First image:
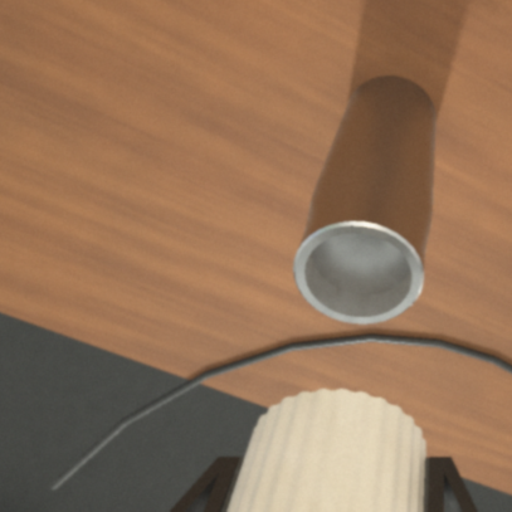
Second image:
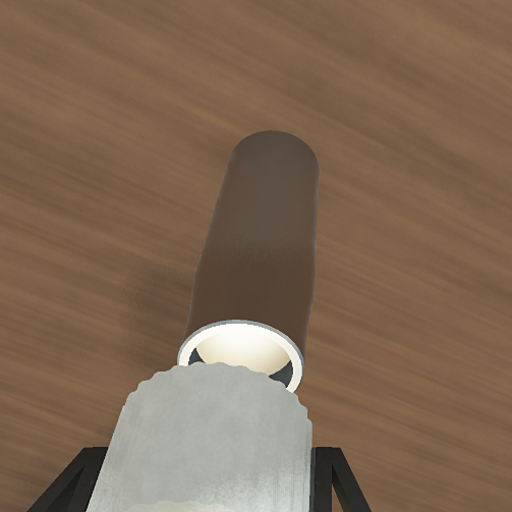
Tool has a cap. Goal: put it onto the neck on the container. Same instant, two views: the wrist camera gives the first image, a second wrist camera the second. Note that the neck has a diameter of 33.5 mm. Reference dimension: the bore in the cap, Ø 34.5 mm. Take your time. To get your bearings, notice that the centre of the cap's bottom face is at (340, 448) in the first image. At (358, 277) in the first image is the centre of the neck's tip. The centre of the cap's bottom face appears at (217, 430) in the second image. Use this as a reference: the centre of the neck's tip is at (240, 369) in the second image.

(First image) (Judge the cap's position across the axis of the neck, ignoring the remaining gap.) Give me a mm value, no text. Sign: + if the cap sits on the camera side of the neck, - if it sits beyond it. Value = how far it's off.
-20
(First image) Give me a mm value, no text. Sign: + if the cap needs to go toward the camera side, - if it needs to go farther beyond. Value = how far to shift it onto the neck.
20
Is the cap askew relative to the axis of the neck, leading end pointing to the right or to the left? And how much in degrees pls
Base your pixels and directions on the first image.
0°
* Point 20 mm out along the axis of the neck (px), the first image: (346, 336)
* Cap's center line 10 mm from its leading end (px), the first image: (332, 493)
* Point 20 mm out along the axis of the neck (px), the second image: (229, 439)
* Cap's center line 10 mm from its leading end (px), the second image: (208, 479)
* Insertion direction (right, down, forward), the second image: [0.00, -0.44, 0.90]
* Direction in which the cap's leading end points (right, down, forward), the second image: [0.00, -0.44, 0.90]
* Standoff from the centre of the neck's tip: 33 mm
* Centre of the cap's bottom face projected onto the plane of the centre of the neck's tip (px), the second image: (239, 310)
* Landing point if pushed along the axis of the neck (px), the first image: (360, 335)
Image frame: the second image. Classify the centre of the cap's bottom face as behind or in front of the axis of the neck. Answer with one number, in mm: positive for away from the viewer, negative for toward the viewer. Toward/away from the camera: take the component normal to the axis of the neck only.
-20
